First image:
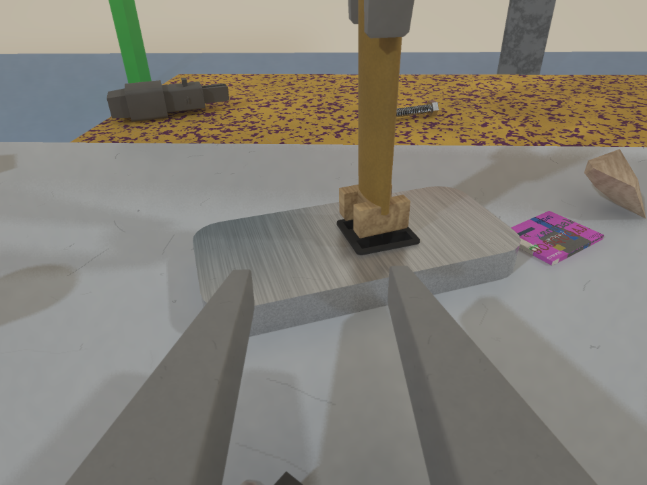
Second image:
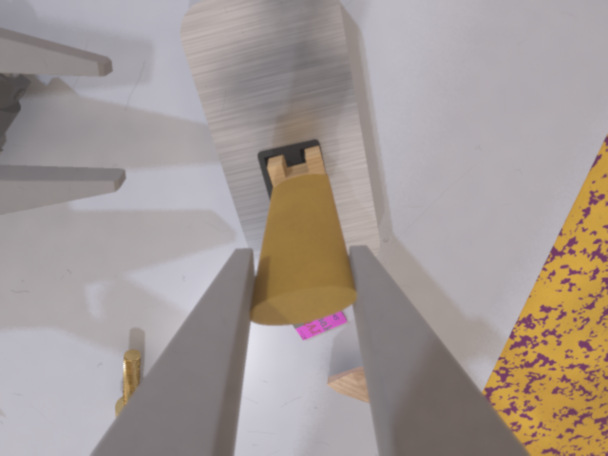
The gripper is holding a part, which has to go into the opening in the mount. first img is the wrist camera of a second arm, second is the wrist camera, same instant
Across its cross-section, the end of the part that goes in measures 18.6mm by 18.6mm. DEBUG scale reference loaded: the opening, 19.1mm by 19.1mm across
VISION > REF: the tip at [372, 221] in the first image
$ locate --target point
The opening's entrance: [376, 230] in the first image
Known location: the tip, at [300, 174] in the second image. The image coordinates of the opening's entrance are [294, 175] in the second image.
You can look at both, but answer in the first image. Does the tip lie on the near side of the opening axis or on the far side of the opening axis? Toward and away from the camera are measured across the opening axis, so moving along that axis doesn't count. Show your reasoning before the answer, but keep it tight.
The first image: tip at [372, 221], opening at [376, 230]
The second image: tip at [300, 174], opening at [294, 175]
Let g be the gap along the axis, d the offset away from the first image's camera, and s the offset to the right in the first image
s ≈ -1.6 mm
In the first image it looks 3.2 mm out along the axis: 0.86 g + 0.51 d = 3.2
In the second image it looks 2.1 mm across the axis (right is positive): 0.98 d - 0.19 s = 2.1
Solving: g = 2.6 mm, d = 1.8 mm
So: far side
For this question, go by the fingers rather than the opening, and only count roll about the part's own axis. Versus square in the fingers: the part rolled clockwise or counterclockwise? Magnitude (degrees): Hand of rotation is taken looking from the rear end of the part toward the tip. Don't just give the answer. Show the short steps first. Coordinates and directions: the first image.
Across its tip, its midline runs from [350, 226] to [394, 216]
Square in the fingers, that would run from [348, 223] to [396, 219]
So it's rolled about 14° counterclockwise
So: counterclockwise, 14 degrees
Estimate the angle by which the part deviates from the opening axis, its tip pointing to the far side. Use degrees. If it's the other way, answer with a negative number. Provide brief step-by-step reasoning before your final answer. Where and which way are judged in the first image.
If it were straight, the part would be seen about 60° from end-on
It's seen about 60° from end-on
Its rear end leans 60 - 60 = 0°
So: 0
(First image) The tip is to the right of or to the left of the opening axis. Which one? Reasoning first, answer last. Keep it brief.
Tip at [372, 221], opening at [376, 230]
Gap along the axis ≈ 2.6 mm
Pushed straight in, it lands at [372, 227]
Its miss has a component of 4.6 px left
Scale that way ≈ 2.78 px/mm
Offset = 4.6 / 2.78 = 1.7 mm
So: left
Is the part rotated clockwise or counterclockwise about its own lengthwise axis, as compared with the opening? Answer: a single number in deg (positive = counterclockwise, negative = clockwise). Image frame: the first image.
2
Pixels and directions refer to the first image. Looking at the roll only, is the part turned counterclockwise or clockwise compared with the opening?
counterclockwise
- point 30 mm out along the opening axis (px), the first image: [380, 151]
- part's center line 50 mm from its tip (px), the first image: [377, 78]
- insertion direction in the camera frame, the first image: [0.03, 0.84, 0.54]
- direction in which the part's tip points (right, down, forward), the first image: [0.03, 0.84, 0.54]
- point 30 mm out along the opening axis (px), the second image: [294, 209]
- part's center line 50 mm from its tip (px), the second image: [301, 239]
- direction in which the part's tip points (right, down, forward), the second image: [0.00, -0.45, 0.89]
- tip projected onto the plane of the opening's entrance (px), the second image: [300, 172]
